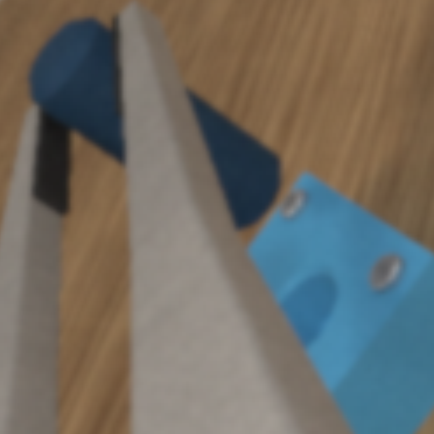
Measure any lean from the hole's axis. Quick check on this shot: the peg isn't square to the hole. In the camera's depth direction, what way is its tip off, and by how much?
Away from the camera, 4°
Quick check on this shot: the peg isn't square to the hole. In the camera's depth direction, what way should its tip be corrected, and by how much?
Toward the camera, 4°
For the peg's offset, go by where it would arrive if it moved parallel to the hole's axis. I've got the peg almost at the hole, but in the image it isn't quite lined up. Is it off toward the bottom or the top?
top
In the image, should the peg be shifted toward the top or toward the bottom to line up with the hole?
Toward the bottom
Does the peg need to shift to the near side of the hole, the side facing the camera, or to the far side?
near
